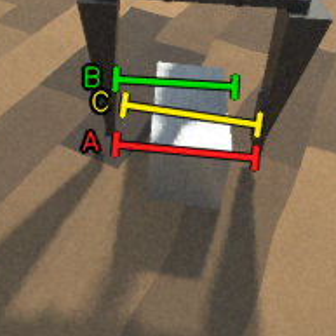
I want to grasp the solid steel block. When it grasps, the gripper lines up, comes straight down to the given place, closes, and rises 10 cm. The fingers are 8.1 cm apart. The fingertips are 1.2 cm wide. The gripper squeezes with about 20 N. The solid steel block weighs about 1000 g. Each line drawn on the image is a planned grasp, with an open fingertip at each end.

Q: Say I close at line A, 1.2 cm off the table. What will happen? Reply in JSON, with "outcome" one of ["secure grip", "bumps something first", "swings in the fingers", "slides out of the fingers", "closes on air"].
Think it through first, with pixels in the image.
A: Open fingertips: (115, 144) and (255, 158)
Way in: clear.
The fingers overlap it by 2.8 cm from their tips.
Width at the pads: 4.1 cm
Once gripped, the pads press on it head-on.
Weight: about 1000 g
Center of mass: (186, 129), 1.0 cm horizontally from the middle of where it's gripped
The pads can hold that.
Answer: {"outcome": "secure grip"}
